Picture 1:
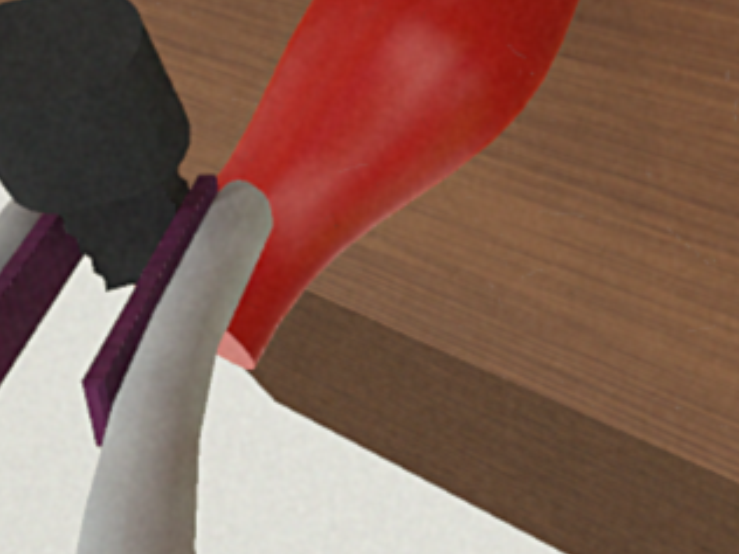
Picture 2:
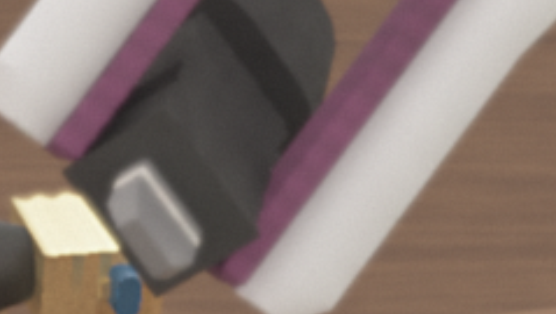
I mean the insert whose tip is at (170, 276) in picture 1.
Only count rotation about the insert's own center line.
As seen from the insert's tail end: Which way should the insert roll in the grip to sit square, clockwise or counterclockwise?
Clockwise
